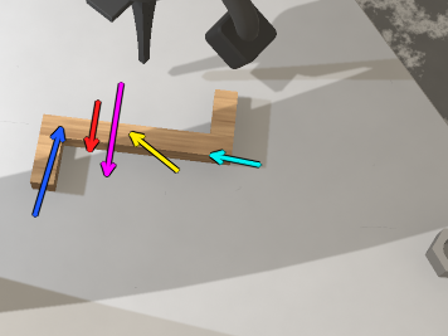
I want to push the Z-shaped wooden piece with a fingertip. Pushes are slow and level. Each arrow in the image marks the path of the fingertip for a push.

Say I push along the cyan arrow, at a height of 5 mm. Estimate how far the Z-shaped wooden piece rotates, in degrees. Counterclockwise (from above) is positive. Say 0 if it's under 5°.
0
